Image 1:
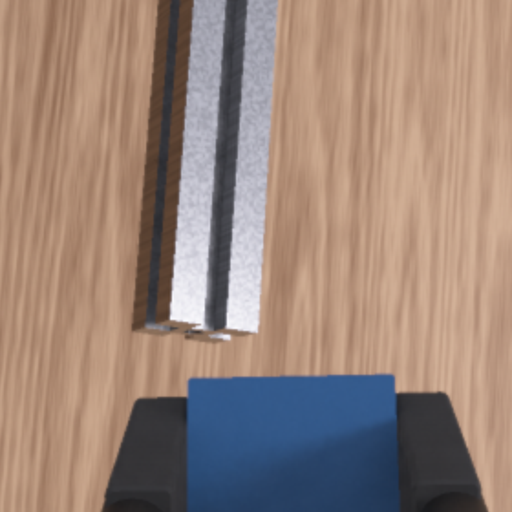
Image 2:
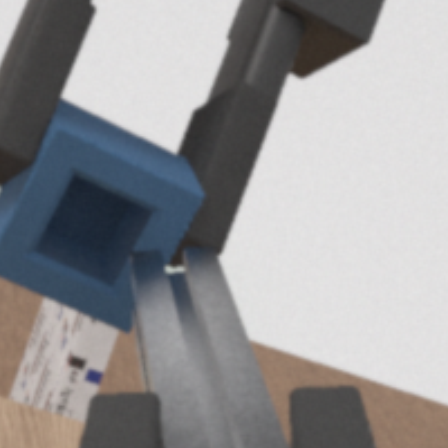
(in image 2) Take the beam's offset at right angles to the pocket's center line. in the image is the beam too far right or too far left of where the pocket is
too far right
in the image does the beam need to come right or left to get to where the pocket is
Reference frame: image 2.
left
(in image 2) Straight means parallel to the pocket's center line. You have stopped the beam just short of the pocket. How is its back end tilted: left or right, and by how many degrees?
Left, 2°
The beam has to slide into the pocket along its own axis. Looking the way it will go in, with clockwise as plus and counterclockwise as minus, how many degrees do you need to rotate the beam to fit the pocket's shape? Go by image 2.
+30°
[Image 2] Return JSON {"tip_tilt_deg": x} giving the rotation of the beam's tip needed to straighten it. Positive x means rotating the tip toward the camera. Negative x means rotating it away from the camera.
{"tip_tilt_deg": 4}
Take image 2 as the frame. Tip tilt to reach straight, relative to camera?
4° toward the camera.
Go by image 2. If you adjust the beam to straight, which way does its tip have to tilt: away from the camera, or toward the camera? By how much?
Toward the camera, 4 degrees
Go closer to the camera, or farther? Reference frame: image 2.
Closer.
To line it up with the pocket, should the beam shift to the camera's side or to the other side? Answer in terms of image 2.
the camera's side
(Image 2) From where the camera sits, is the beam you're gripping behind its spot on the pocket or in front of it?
Behind
